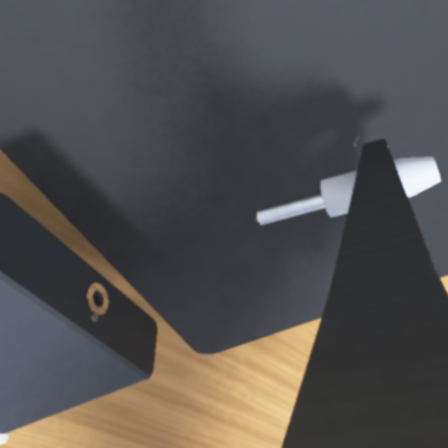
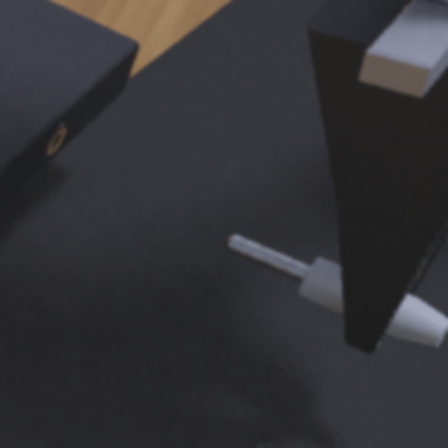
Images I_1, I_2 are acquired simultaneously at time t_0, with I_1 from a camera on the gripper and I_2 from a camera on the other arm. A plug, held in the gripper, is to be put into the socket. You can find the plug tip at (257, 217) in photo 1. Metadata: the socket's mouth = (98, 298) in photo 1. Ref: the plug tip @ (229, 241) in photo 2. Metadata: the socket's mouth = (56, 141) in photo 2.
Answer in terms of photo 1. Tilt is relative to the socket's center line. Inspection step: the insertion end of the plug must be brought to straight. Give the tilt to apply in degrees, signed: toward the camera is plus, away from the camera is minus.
5°
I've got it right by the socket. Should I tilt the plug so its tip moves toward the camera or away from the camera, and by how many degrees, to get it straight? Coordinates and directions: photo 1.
Tip toward the camera, 5°
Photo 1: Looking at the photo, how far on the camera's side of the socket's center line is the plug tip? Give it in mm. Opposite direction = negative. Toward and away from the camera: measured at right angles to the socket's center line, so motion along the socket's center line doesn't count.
-1.2
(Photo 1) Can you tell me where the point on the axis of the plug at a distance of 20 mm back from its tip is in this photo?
(334, 196)
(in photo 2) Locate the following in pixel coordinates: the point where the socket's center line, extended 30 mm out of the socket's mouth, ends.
(171, 202)
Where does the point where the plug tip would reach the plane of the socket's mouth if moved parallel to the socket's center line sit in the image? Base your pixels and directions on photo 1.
(96, 281)
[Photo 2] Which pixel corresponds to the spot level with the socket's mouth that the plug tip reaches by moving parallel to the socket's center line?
(56, 148)
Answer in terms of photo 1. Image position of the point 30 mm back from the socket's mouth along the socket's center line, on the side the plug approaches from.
(208, 255)
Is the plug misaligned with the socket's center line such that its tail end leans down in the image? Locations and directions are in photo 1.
yes
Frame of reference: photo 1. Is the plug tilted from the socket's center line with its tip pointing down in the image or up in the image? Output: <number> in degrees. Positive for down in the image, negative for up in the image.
-6
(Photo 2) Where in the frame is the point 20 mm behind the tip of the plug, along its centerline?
(319, 280)
